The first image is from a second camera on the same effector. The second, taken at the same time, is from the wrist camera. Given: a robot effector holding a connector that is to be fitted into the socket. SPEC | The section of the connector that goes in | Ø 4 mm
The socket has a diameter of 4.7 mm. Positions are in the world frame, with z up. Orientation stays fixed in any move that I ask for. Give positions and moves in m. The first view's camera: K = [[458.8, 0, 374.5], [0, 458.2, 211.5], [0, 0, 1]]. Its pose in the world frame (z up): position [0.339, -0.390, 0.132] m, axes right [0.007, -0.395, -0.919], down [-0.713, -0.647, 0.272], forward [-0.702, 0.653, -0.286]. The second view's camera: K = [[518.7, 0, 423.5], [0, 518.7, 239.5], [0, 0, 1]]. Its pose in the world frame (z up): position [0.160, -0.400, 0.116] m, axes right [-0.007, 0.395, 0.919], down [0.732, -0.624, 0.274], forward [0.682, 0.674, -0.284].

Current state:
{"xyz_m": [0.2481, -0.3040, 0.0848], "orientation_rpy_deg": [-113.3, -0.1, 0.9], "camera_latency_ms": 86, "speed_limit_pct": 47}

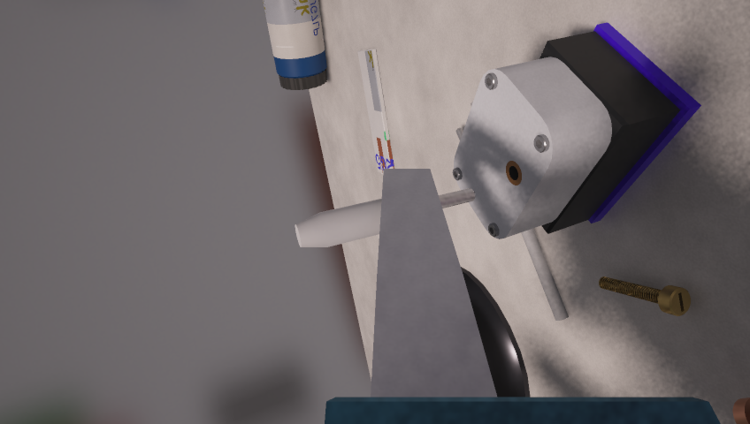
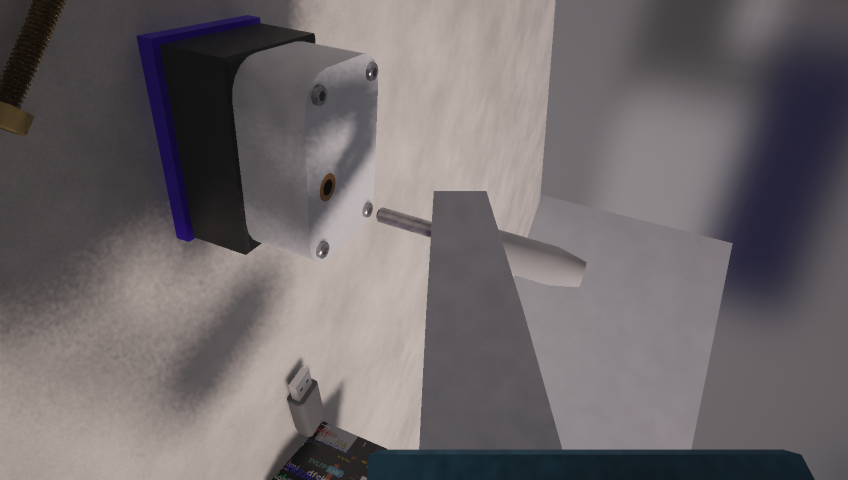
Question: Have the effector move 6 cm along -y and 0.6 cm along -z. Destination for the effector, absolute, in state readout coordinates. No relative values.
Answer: [0.2481, -0.3640, 0.0788]
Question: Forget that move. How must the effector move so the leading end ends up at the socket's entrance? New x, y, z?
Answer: [0.2476, -0.3000, 0.0673]
